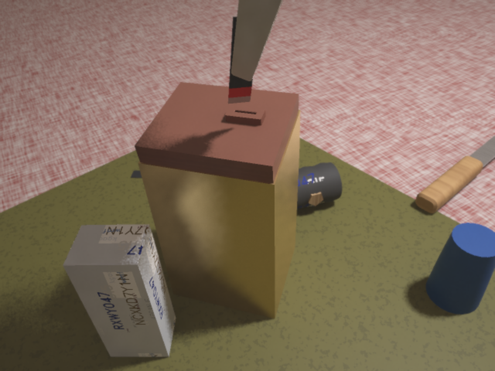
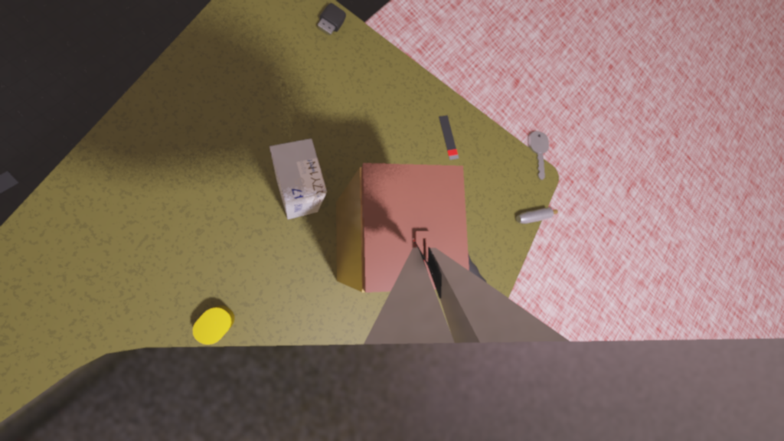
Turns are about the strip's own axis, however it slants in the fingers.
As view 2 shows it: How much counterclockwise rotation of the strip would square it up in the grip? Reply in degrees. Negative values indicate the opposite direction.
-28.0
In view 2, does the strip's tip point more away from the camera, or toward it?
Away
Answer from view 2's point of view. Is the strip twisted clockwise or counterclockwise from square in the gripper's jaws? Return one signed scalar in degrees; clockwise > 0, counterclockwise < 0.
-28.0
